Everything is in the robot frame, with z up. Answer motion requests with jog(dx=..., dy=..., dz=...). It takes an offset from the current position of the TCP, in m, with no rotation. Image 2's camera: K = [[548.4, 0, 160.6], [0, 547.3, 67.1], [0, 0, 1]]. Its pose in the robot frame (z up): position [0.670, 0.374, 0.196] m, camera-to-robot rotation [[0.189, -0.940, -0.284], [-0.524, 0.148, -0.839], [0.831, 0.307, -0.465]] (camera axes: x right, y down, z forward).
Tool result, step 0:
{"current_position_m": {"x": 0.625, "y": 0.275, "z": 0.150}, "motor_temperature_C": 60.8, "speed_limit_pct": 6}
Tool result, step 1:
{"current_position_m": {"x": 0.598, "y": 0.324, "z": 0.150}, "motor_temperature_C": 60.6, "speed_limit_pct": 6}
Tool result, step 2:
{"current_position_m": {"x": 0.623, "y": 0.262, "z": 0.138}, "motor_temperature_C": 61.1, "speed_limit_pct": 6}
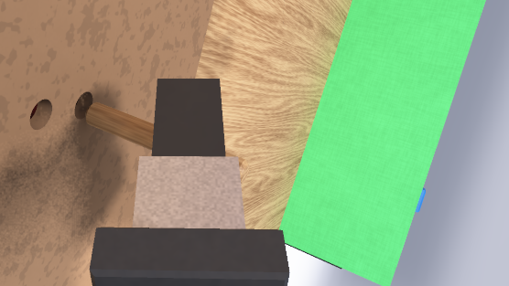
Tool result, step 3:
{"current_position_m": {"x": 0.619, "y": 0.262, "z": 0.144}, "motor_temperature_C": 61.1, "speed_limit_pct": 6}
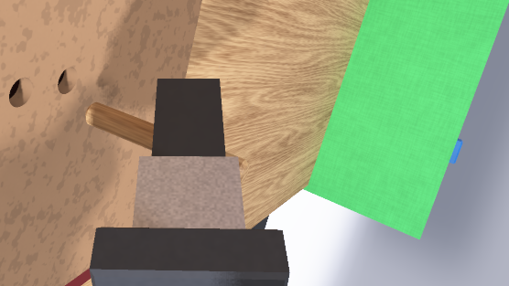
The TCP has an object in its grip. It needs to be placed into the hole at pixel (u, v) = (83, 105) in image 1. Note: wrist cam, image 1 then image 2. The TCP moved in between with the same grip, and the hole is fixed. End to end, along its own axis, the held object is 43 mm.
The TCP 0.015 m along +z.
jog(dx=0.000, dy=0.000, dz=0.015)
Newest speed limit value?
6%
